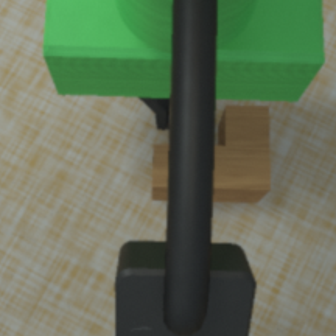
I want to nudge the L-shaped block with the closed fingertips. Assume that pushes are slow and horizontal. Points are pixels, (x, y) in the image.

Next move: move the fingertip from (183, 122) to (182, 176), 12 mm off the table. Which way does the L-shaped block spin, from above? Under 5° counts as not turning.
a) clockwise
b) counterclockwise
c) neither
b
